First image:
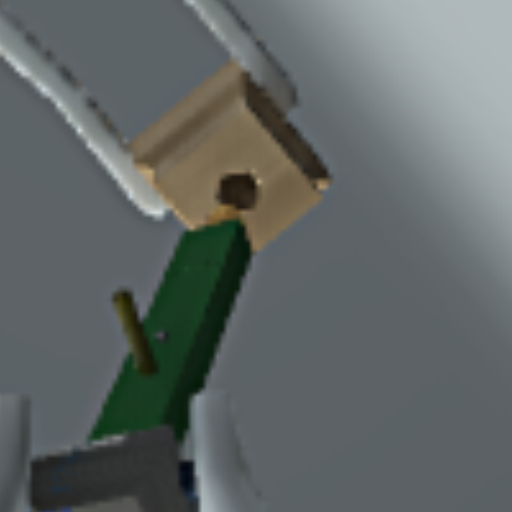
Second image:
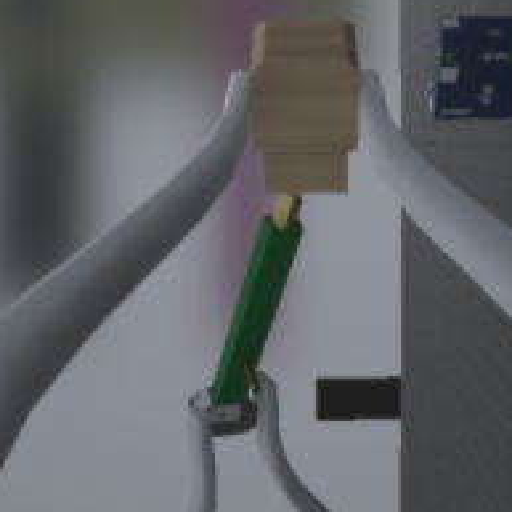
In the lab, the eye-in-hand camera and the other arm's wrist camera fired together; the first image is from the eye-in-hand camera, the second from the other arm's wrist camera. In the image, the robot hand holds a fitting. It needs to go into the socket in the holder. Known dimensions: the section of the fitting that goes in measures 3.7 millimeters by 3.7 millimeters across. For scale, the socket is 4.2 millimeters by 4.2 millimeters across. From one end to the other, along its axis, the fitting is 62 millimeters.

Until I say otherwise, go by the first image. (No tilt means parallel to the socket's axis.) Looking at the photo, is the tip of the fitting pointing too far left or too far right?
It's pointing too far right.

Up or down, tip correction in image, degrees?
Down 8.5°

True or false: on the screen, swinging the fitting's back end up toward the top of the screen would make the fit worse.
False

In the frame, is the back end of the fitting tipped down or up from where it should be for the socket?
down

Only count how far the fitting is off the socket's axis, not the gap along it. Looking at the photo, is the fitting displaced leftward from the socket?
Yes

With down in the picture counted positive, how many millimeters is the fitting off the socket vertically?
2 mm

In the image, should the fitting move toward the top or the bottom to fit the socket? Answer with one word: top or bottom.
top
